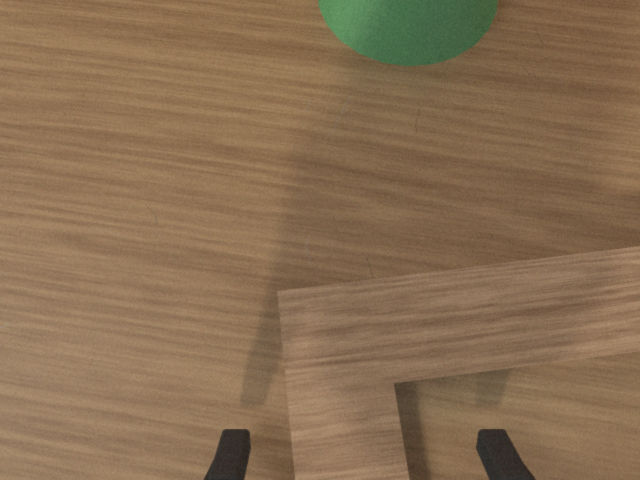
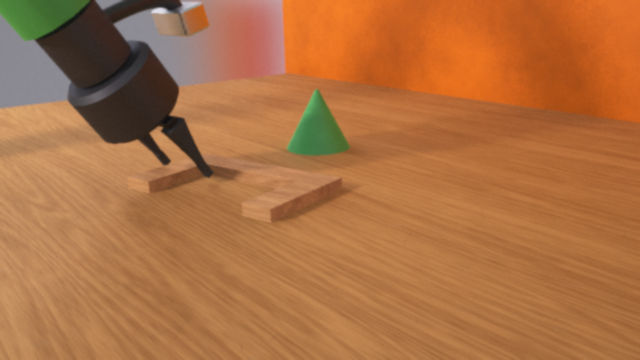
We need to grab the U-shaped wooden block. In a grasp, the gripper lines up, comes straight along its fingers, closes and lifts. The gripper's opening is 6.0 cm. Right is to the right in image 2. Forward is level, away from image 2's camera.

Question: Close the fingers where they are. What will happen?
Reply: It's held firmly, and lifts cleanly.
